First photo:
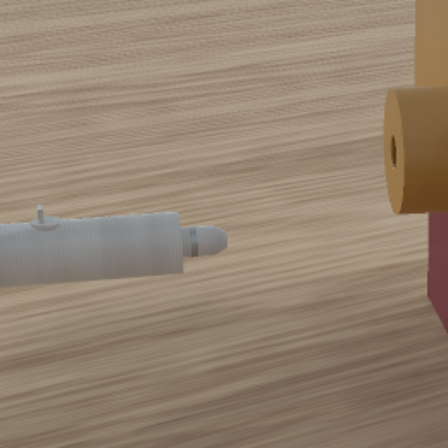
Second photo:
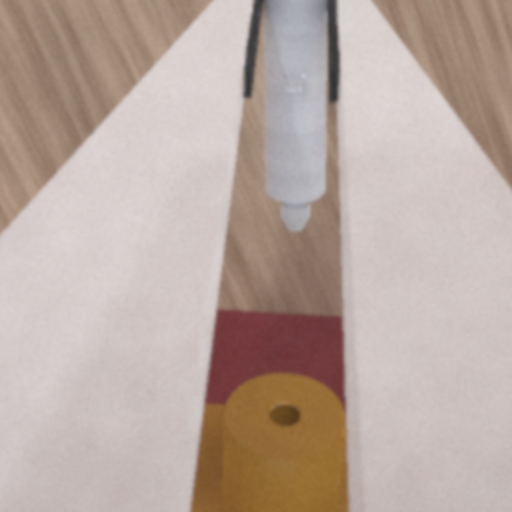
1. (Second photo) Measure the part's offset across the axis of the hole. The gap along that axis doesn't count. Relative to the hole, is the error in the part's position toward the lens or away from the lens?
Away from the lens
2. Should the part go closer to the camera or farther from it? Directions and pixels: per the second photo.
Closer
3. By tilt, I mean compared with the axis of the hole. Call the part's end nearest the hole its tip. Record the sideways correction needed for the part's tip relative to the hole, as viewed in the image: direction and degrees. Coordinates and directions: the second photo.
Left, 3°
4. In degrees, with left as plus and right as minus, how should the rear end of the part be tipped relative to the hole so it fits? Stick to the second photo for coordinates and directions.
-3°
